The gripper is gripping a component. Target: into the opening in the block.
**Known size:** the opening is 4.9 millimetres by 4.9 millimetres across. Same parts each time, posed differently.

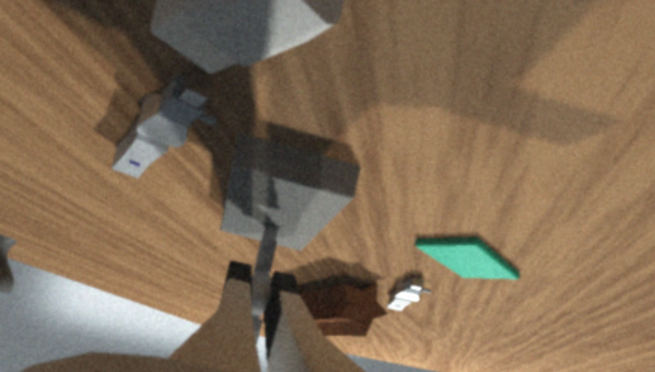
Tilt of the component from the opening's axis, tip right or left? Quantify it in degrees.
0°

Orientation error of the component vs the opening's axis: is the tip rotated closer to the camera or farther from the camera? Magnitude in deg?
0°

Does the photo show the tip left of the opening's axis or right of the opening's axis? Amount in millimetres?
0.0 mm
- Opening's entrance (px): (271, 226)
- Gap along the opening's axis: 0.2 mm

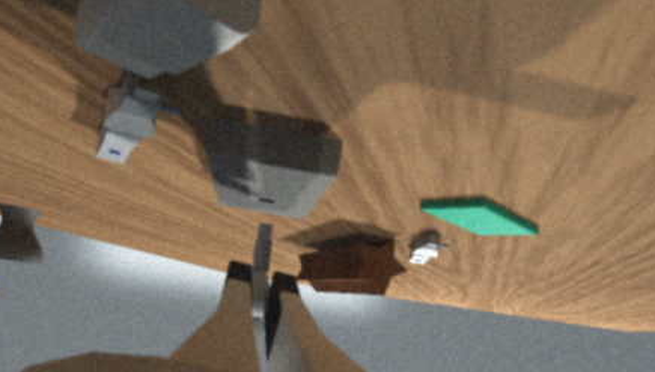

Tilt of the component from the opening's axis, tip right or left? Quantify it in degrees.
1° left

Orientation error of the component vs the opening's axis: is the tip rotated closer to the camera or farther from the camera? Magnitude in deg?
0°

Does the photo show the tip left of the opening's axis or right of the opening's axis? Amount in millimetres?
1.1 mm right
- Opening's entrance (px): (266, 200)
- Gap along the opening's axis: 7.6 mm

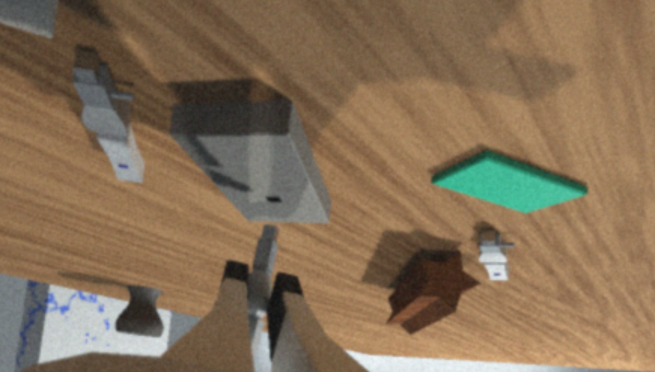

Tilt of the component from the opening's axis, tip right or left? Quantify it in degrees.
6° right

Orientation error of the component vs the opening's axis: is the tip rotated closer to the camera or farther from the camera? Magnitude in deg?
1° closer

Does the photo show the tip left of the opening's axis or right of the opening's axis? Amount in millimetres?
0.5 mm right
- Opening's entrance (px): (273, 199)
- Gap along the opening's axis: 9.5 mm

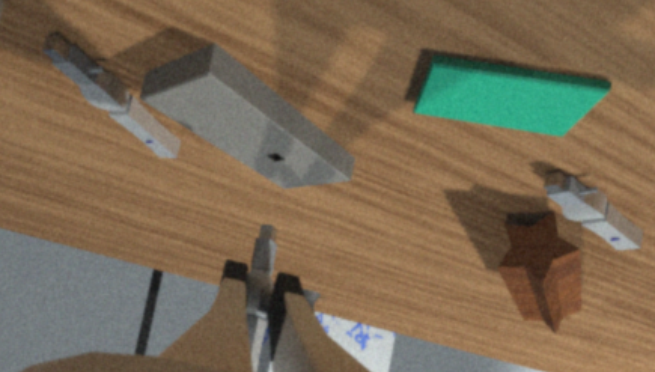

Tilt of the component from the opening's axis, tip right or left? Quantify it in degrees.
2° left

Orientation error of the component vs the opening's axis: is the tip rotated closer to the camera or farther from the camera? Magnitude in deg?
1° farther

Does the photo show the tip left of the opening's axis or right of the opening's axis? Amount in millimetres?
2.7 mm right
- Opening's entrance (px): (275, 157)
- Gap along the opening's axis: 26.0 mm

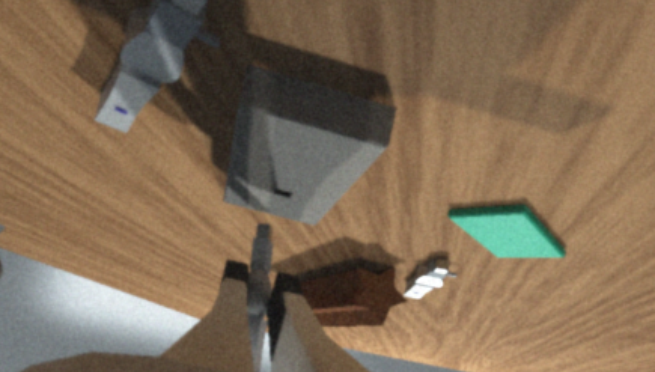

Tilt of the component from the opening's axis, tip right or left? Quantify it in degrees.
6° left

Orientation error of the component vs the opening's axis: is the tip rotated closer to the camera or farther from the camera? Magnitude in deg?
0°

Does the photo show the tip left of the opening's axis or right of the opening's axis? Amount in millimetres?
3.5 mm left
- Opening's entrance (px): (283, 193)
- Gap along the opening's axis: 4.0 mm

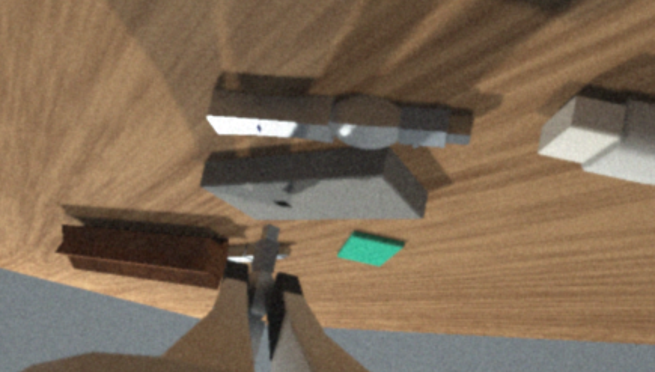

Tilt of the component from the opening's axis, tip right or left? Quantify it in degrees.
0°

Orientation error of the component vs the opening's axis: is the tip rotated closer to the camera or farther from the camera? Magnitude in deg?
0°

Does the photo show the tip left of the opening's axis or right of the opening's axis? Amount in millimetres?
2.1 mm left
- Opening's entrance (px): (282, 204)
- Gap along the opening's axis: 9.7 mm

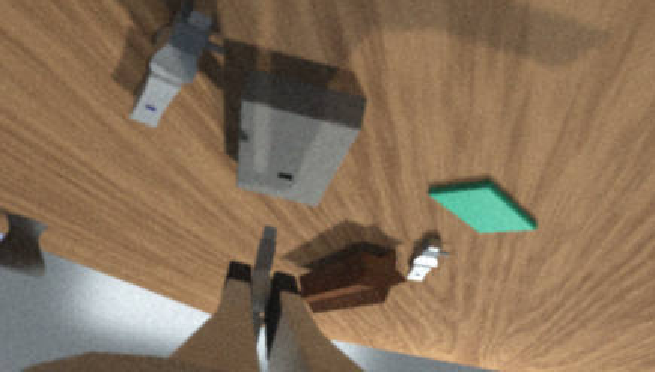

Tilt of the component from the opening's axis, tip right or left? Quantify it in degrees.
1° left

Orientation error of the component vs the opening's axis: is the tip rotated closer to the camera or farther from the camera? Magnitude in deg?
8° farther

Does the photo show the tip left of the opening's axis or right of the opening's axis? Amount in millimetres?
1.2 mm left
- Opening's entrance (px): (285, 176)
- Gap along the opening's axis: 20.3 mm

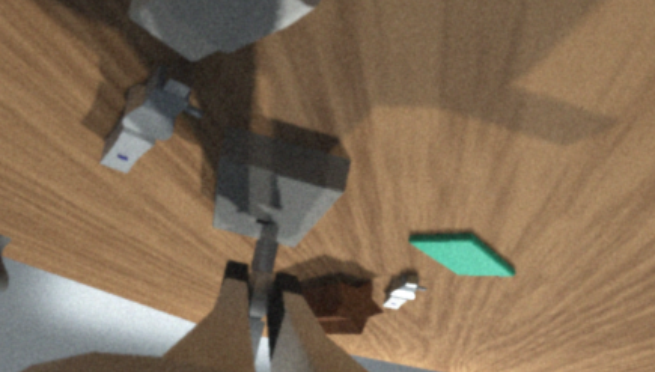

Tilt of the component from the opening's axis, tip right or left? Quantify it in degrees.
1° left

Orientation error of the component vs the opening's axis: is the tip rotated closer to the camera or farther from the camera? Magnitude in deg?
5° closer

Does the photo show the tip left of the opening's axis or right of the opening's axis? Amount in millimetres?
2.8 mm right
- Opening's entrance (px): (263, 222)
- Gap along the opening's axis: 0.4 mm
